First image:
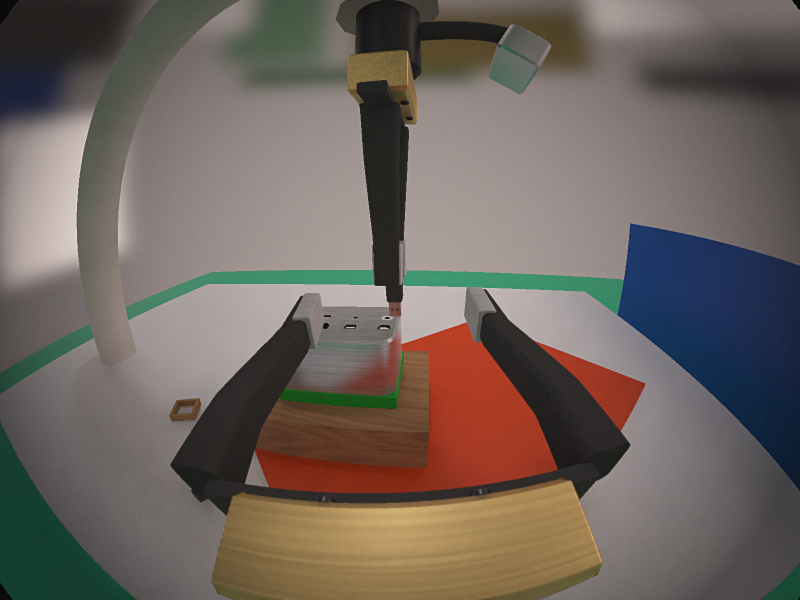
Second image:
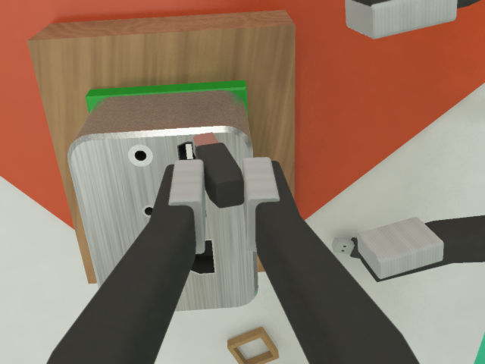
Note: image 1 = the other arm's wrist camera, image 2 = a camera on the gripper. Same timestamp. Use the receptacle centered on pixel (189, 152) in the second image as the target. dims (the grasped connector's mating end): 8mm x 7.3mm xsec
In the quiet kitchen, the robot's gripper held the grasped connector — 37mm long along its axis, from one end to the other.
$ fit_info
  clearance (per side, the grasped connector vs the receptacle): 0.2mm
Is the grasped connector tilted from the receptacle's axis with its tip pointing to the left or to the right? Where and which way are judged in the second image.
left

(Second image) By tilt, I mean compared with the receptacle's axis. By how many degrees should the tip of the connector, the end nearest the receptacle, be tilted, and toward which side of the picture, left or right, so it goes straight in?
13.5° to the right

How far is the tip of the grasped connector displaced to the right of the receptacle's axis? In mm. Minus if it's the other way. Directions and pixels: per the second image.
4.8

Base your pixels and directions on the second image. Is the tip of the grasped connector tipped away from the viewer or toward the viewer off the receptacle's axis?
away

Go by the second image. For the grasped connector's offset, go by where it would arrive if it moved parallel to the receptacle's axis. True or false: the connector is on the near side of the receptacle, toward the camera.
True

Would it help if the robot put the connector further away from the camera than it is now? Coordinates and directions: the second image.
Yes

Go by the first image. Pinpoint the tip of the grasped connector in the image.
[395, 313]

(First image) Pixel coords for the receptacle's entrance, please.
[384, 327]

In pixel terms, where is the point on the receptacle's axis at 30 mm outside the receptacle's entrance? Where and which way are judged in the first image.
[382, 287]

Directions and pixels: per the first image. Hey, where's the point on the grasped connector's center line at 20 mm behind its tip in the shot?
[394, 288]

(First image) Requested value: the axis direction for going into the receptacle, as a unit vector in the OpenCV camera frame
[0.01, 0.95, 0.31]

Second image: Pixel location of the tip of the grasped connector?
[202, 143]

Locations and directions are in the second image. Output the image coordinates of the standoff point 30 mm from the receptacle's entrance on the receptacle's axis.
[185, 191]

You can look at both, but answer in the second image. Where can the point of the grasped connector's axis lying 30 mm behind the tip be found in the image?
[224, 182]

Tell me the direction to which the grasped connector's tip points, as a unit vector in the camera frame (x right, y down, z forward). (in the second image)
[-0.28, -0.46, 0.84]

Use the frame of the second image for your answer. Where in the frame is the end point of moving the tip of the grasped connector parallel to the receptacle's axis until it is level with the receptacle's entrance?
[203, 128]

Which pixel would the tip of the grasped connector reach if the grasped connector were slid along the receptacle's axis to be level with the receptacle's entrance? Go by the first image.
[396, 330]

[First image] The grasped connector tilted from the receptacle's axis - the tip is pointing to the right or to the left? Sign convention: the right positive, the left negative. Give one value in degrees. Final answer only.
2.0

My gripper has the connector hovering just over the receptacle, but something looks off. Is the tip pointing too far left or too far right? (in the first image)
Too far right.
